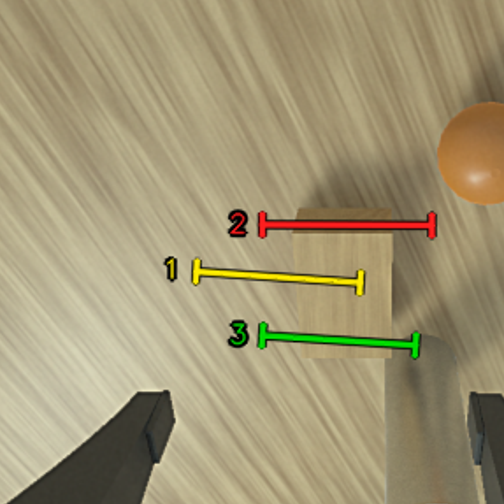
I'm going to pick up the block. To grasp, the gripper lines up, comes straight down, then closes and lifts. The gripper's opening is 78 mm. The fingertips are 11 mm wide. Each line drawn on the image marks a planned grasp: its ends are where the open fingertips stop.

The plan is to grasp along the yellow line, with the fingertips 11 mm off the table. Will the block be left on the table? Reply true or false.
true
